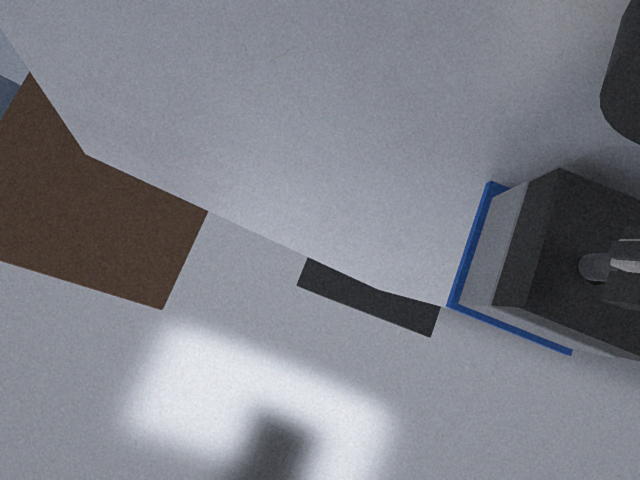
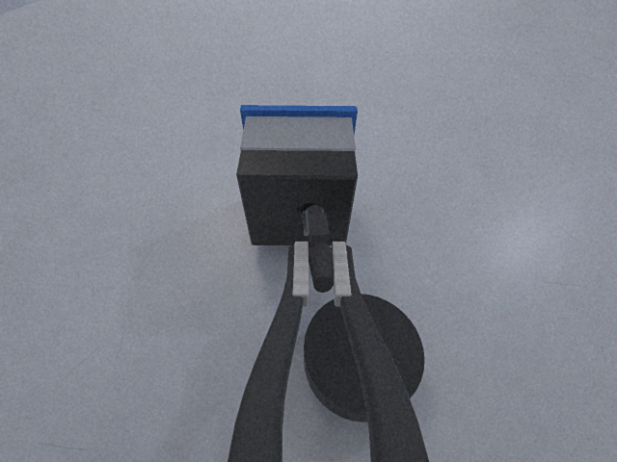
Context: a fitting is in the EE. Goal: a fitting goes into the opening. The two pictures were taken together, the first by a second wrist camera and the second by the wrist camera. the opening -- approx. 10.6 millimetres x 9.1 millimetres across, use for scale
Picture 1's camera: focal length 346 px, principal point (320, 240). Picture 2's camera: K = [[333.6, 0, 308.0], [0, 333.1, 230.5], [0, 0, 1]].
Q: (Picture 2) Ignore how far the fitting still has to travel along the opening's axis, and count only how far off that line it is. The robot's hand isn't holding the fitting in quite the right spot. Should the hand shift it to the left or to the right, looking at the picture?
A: It should shift it to the left.
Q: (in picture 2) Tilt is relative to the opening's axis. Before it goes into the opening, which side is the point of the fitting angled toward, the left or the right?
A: It's angled toward the left.
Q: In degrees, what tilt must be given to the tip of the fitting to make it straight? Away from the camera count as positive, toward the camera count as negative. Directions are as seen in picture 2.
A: -6°
